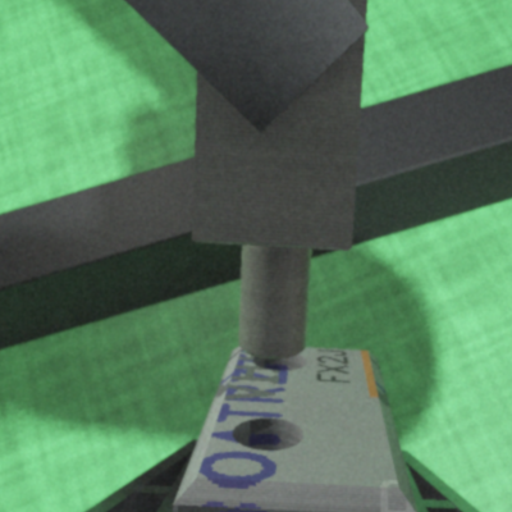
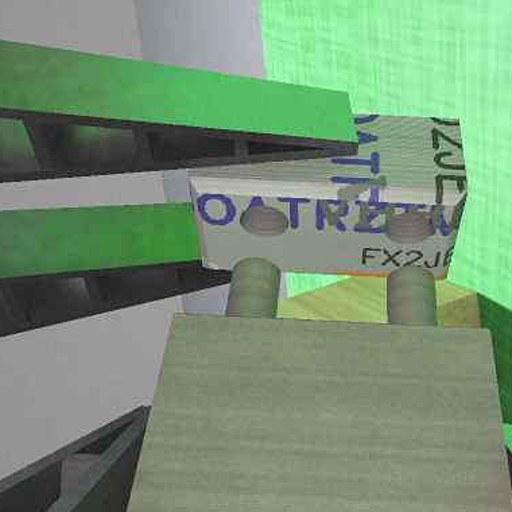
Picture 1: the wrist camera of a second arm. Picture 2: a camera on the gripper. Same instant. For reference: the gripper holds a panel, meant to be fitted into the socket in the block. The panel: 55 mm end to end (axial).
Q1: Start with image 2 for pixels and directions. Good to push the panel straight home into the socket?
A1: Yes. It's lined up and straight, so guide it straight in.
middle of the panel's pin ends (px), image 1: (278, 318)
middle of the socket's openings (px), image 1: (274, 392)
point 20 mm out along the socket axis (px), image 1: (281, 265)
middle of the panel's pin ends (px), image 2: (333, 274)
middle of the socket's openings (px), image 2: (336, 225)
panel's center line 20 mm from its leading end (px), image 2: (329, 372)
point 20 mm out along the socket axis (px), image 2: (332, 312)
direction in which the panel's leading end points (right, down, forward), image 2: [0.04, -0.72, 0.69]
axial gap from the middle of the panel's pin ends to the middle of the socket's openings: 12 mm
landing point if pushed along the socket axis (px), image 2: (336, 225)
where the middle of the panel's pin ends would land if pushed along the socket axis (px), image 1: (274, 392)
